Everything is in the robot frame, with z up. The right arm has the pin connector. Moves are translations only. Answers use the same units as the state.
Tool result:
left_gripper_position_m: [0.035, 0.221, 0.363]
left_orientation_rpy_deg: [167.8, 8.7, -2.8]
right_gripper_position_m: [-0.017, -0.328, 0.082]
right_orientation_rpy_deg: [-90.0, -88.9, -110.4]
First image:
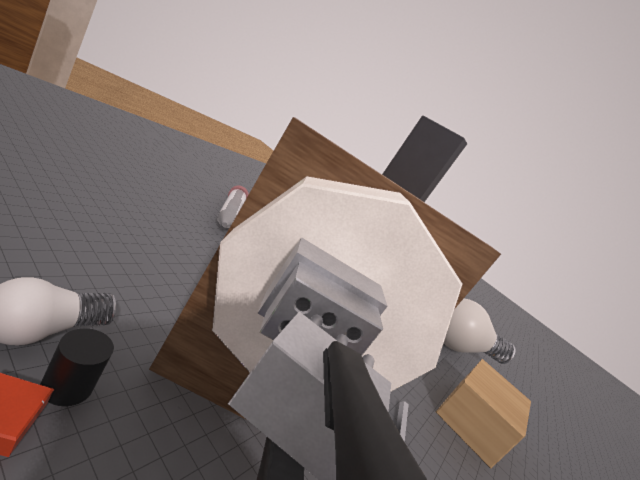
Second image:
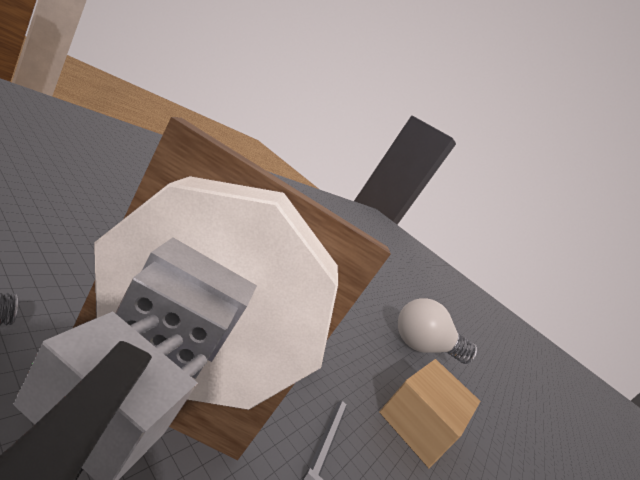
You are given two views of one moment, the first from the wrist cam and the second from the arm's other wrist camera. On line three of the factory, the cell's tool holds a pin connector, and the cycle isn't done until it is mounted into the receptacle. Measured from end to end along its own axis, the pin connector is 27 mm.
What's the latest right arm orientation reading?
[-90.0, -88.9, -110.4]
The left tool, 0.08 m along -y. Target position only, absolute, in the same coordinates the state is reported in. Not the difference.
[0.035, 0.141, 0.363]
